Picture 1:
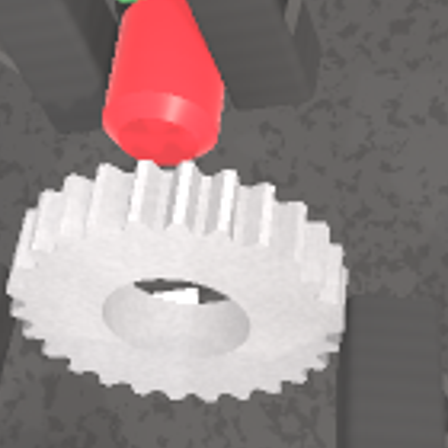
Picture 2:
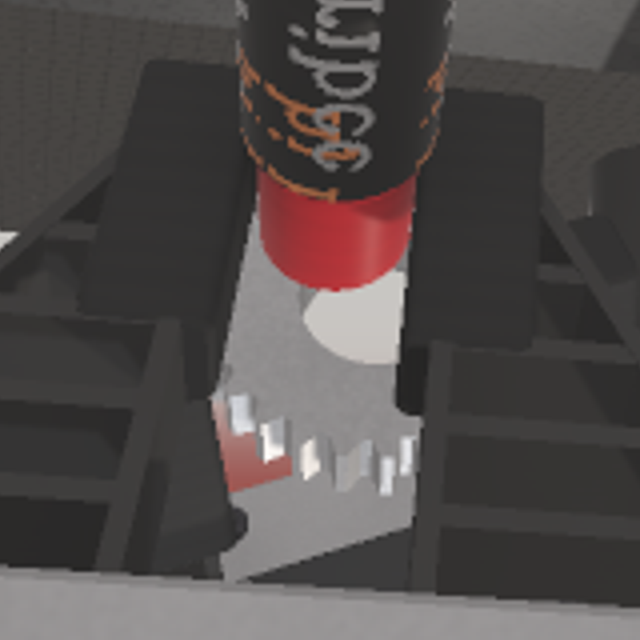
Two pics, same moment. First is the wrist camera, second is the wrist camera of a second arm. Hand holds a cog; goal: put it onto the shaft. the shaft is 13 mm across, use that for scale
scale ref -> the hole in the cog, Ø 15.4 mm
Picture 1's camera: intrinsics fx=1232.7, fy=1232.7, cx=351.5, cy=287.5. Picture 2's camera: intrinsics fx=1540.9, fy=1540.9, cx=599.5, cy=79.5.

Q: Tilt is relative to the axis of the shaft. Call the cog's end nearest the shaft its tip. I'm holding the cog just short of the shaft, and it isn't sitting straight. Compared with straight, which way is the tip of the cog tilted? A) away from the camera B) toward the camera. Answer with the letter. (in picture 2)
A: A
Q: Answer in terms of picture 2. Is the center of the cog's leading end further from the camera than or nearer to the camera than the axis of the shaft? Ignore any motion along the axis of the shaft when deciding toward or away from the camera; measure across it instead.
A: Further
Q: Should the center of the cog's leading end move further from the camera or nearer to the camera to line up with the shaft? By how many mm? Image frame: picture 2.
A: 2.3 mm nearer
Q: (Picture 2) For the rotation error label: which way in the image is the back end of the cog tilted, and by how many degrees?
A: Right, 2°
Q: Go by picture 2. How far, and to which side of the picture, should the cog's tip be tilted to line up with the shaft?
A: 2° to the right
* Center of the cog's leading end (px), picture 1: (185, 264)
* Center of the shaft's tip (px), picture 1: (157, 142)
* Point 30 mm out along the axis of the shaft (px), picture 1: (115, 386)
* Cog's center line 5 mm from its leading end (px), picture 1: (179, 303)
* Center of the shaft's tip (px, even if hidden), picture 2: (334, 236)
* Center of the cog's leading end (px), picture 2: (379, 294)
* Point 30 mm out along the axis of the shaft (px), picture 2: (327, 381)
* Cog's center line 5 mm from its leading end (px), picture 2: (378, 321)
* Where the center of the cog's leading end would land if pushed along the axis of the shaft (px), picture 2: (387, 216)
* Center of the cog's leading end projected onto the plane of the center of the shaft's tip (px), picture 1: (202, 151)
